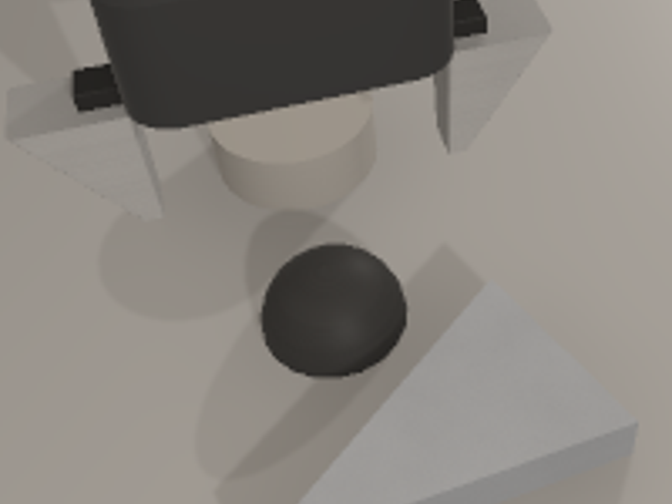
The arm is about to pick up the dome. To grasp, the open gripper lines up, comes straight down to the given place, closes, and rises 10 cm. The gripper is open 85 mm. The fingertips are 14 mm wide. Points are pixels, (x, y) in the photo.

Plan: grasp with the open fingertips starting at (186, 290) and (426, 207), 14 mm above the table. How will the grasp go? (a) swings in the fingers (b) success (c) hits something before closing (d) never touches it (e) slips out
e
